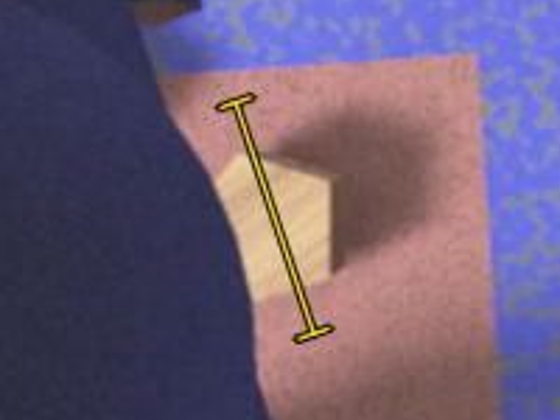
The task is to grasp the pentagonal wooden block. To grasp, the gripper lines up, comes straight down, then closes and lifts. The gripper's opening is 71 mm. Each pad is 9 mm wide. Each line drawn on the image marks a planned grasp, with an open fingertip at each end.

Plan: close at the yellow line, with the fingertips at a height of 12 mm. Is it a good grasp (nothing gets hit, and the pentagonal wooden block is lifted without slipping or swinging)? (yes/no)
yes
